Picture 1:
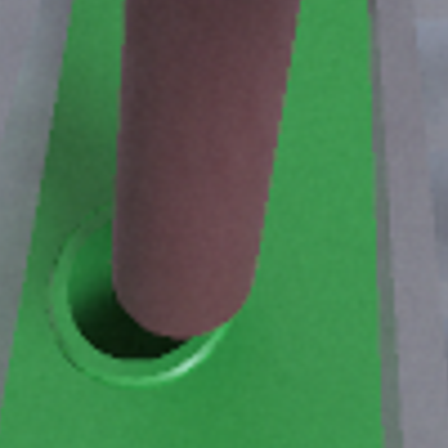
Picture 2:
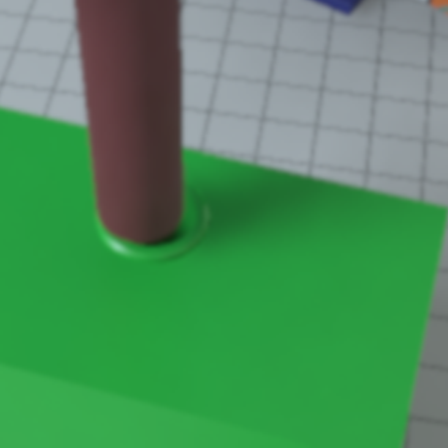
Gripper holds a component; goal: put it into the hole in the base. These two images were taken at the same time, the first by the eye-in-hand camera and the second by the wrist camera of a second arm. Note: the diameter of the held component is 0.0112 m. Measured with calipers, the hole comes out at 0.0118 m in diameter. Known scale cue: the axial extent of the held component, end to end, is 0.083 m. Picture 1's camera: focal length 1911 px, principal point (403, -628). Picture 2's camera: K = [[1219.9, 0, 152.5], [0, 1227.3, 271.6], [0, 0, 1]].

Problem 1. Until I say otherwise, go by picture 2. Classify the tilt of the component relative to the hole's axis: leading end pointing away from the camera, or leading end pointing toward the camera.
Away
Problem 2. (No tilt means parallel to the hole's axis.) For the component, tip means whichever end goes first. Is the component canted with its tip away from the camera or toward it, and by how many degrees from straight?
Tip away from the camera, 4°
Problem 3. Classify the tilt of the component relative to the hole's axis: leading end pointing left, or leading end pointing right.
Right
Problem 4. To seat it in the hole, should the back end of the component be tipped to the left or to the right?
right
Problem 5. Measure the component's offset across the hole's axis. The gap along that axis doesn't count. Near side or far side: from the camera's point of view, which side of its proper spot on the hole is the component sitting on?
Near side
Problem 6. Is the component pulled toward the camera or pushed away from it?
pulled
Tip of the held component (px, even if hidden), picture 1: (183, 267)
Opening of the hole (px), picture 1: (142, 283)
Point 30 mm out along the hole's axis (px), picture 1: (120, 92)
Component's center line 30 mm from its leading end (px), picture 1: (204, 74)
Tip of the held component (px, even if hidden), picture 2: (140, 211)
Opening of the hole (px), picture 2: (152, 212)
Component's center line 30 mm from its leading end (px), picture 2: (130, 42)
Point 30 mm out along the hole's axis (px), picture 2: (154, 35)
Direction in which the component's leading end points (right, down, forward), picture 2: [0.03, 0.57, 0.82]
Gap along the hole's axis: 4 mm
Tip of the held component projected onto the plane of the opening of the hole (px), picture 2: (140, 230)
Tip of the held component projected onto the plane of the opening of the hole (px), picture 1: (185, 288)
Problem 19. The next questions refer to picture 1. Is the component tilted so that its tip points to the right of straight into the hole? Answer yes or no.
no
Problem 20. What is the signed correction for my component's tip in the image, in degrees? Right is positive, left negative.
5°
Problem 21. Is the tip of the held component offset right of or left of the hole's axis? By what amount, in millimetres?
Right, 3 mm
